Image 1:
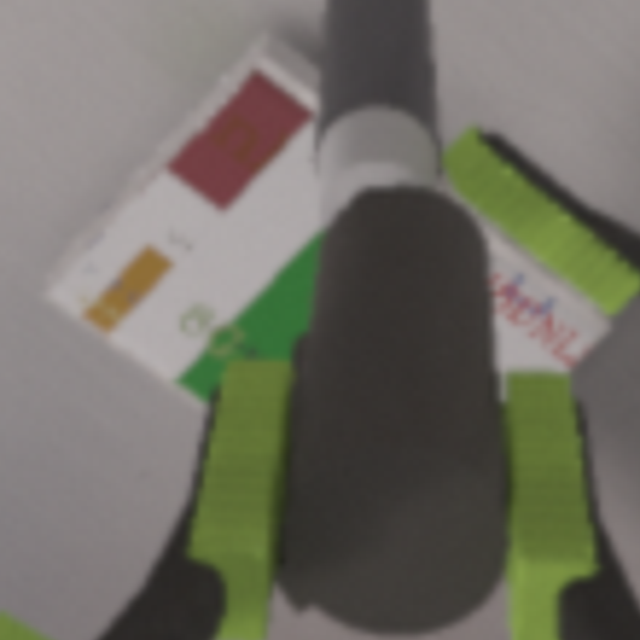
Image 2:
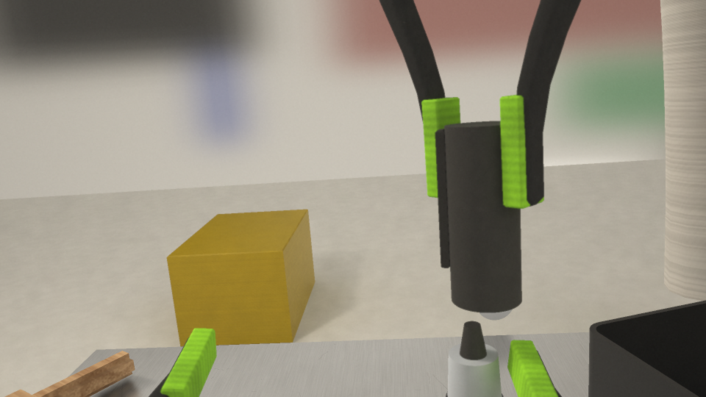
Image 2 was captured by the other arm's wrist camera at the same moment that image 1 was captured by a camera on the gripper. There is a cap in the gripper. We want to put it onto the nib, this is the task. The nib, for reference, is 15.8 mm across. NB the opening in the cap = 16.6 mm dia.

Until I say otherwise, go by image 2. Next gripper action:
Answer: Swing the cap's back end 2° to the near side, pivoting on its leading end. Shift the cap 4.1 mm left. Then slide it straight on.
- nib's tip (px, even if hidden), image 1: (377, 250)
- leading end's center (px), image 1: (404, 261)
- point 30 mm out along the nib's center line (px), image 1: (376, 399)
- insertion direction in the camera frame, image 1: [0.00, -0.34, 0.94]
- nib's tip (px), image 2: (472, 324)
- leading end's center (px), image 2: (486, 300)
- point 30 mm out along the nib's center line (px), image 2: (469, 224)
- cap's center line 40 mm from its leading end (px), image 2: (482, 160)
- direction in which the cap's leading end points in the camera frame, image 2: [0.07, 0.98, 0.18]
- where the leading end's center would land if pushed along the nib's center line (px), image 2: (486, 324)
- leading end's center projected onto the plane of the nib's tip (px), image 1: (403, 229)
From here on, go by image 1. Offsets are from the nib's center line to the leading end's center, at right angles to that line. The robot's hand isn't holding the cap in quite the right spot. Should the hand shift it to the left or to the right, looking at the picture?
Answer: It should shift it to the left.
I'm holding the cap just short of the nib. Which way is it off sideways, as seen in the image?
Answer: Right.
